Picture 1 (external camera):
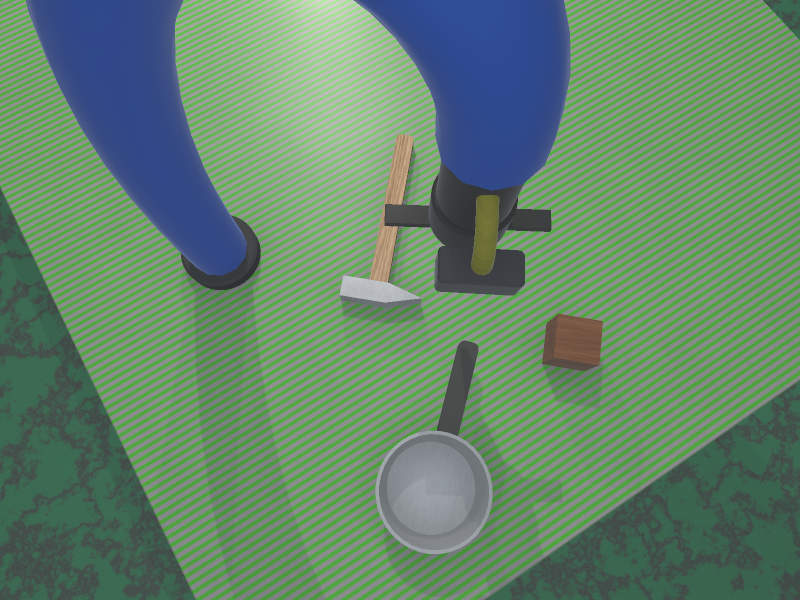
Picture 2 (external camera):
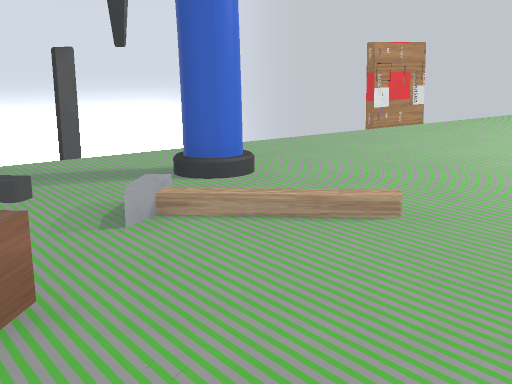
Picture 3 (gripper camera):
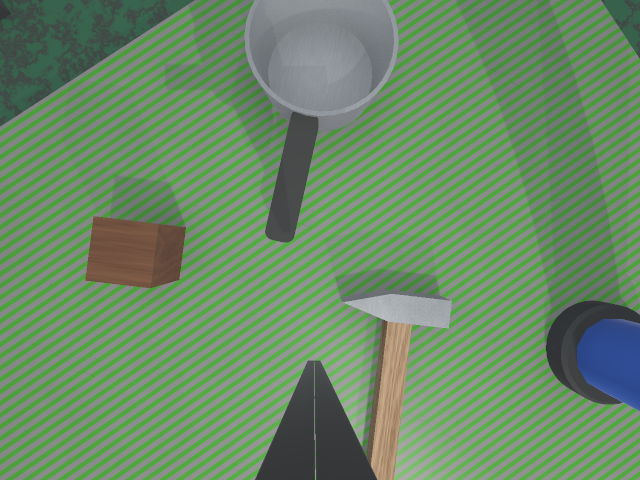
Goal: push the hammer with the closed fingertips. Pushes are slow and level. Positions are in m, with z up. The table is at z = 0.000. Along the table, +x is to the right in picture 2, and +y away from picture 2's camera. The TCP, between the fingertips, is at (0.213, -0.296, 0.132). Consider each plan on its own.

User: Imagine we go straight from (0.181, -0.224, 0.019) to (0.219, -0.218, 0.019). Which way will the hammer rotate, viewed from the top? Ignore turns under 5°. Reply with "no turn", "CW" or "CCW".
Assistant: no turn

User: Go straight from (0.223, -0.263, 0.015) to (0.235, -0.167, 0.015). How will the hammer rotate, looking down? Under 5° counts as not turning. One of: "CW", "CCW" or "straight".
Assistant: CCW

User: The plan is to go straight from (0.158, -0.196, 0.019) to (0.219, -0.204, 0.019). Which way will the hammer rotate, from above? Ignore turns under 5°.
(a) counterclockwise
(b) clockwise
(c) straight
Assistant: b

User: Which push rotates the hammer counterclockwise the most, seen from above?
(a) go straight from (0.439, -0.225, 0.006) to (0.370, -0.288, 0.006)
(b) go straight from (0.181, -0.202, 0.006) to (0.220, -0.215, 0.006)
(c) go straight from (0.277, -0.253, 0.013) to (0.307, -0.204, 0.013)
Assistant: (c)

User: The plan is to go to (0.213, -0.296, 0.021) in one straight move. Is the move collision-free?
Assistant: Yes.
